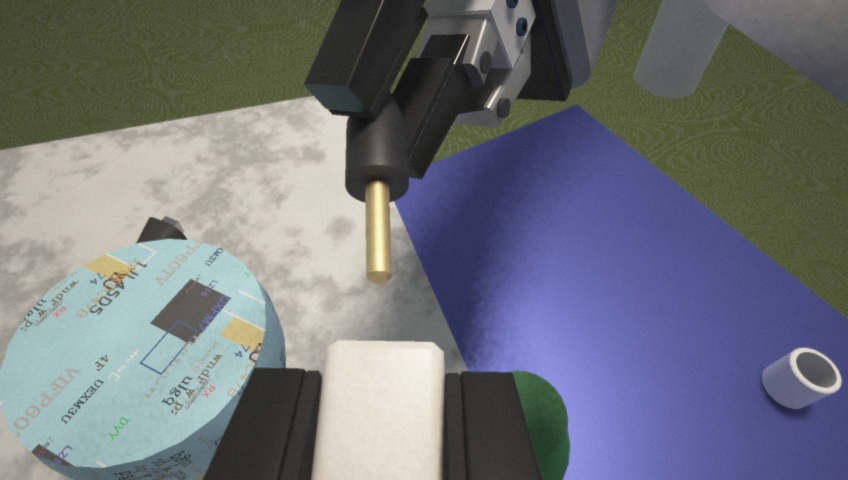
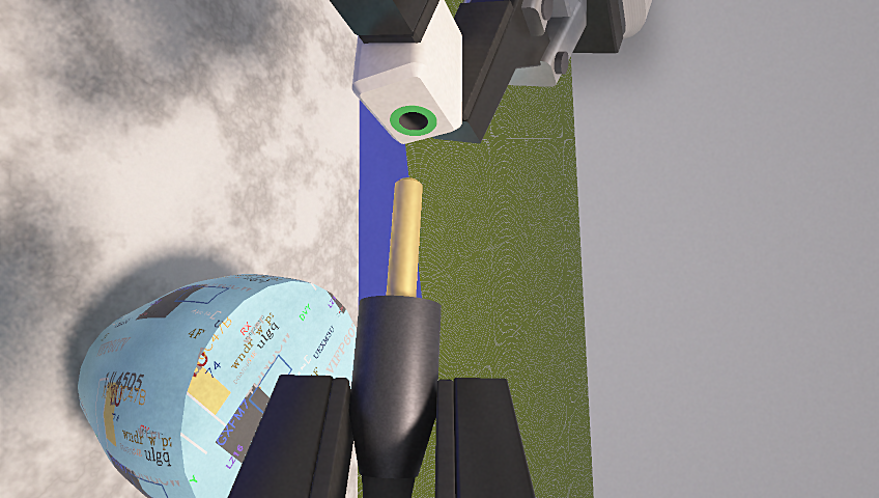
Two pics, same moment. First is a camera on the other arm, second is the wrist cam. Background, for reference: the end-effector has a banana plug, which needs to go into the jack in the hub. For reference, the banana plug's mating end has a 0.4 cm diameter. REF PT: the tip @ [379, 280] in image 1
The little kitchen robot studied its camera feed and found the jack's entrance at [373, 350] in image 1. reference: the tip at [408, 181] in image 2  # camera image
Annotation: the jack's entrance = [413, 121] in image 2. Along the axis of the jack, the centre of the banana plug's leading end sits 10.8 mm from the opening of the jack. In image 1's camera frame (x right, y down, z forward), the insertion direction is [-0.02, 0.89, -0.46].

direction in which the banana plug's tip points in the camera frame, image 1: [0.07, 0.85, -0.51]
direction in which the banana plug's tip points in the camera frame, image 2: [0.04, -0.95, 0.31]
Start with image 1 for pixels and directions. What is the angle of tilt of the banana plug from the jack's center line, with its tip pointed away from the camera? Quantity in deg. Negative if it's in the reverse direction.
-4
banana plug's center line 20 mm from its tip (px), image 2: [399, 319]
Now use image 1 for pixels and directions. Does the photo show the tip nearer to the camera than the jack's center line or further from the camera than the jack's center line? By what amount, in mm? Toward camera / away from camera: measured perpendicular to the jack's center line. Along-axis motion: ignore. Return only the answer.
0.2 mm further
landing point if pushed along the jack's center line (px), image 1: [374, 351]
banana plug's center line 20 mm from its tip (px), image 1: [377, 176]
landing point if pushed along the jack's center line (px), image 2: [412, 121]
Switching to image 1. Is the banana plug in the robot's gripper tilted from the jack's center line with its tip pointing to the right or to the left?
right
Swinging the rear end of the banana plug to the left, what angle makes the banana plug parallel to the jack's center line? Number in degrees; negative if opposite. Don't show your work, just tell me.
-4
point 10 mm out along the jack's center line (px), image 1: [378, 284]
